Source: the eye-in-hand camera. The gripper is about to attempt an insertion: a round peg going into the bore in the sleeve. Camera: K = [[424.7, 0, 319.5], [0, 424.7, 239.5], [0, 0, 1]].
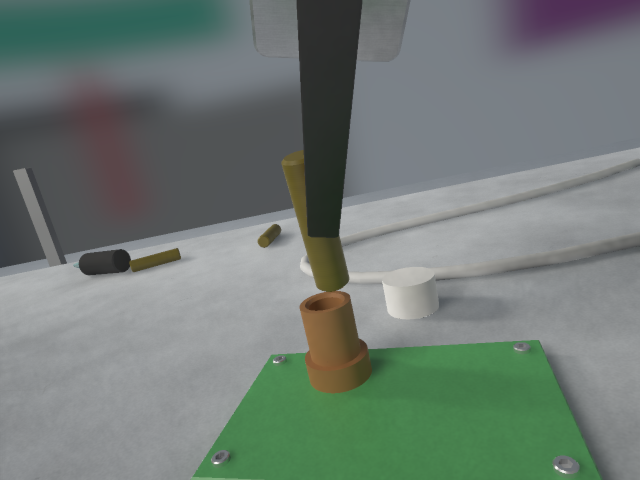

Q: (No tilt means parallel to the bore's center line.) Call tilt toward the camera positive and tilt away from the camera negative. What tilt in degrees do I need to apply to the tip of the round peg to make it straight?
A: +12°
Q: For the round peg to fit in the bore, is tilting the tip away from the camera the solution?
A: No
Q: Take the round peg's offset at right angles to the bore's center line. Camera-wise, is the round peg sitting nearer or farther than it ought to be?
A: nearer
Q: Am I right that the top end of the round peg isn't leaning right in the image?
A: Yes
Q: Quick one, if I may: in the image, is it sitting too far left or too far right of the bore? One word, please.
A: right
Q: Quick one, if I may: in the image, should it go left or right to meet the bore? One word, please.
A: left
